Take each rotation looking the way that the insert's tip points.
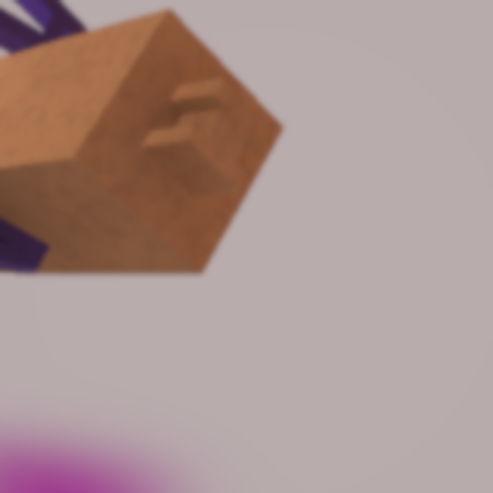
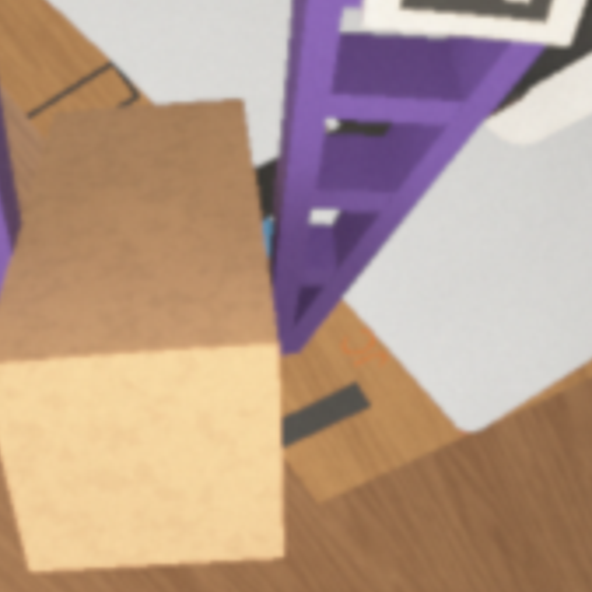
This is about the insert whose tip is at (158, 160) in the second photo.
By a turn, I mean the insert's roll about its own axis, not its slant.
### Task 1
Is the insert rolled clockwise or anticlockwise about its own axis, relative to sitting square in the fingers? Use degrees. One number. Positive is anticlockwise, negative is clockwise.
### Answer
4
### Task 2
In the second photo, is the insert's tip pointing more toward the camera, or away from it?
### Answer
Away
